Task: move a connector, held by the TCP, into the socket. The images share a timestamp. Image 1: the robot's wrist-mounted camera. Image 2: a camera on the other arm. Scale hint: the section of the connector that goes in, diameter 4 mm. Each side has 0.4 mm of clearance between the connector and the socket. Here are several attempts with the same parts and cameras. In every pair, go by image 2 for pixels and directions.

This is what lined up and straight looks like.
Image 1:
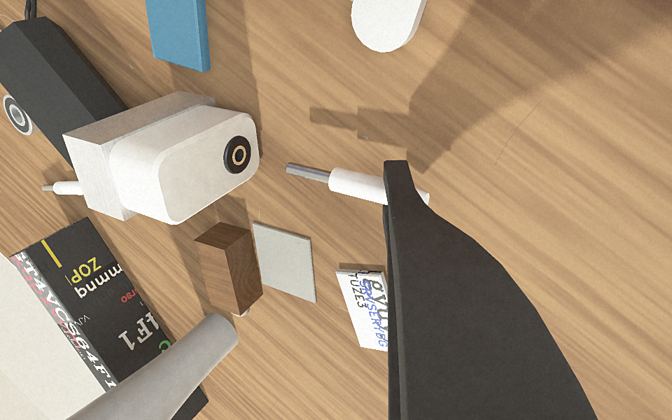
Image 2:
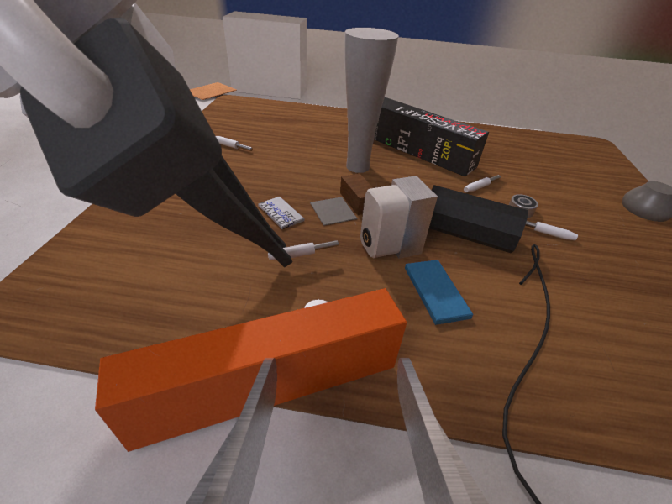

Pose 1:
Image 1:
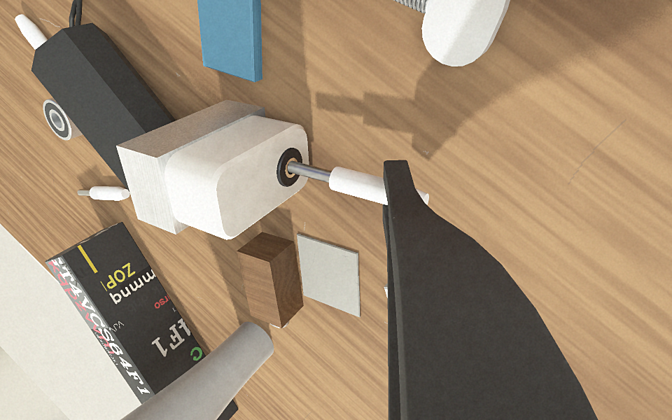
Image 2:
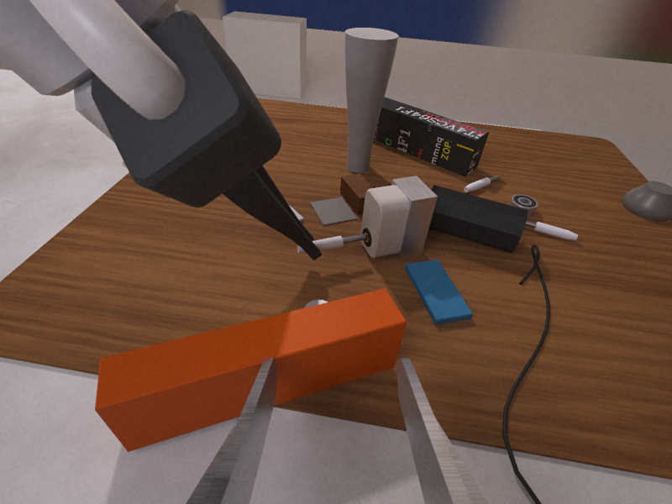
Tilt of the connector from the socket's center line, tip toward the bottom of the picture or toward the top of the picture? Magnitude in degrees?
0 deg

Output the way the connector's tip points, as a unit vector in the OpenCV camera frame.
[0.94, -0.19, 0.30]

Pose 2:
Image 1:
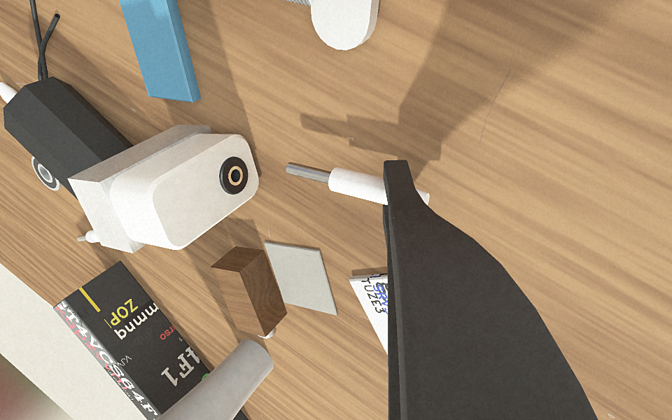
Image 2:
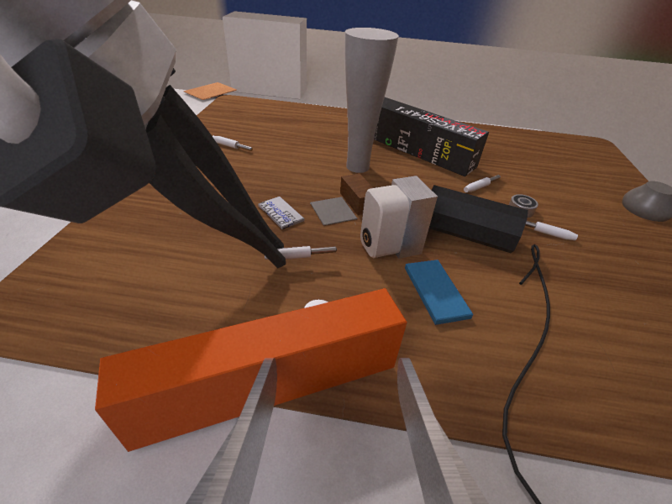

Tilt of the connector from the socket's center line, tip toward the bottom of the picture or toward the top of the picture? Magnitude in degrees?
down, 6 deg

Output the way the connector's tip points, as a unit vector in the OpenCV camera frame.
[0.98, -0.09, 0.17]

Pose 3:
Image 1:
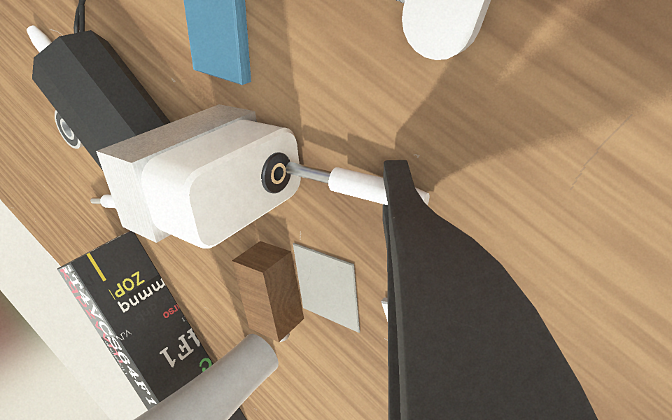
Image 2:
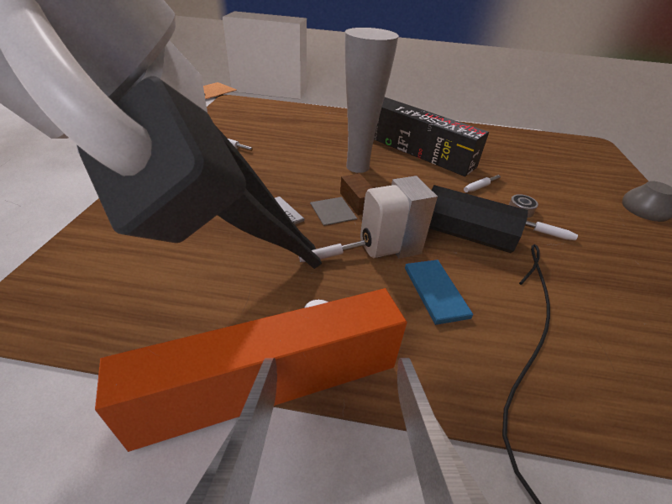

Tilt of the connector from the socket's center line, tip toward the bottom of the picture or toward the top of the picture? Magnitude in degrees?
up, 2 deg

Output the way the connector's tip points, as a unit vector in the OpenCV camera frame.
[0.95, -0.23, 0.20]
